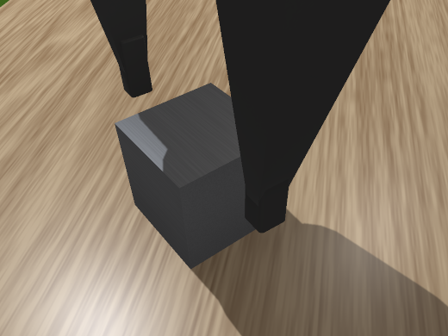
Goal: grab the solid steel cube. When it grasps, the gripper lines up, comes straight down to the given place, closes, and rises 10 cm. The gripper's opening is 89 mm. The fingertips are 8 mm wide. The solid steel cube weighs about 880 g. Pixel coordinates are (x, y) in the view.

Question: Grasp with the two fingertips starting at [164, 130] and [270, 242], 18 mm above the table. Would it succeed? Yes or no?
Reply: Yes
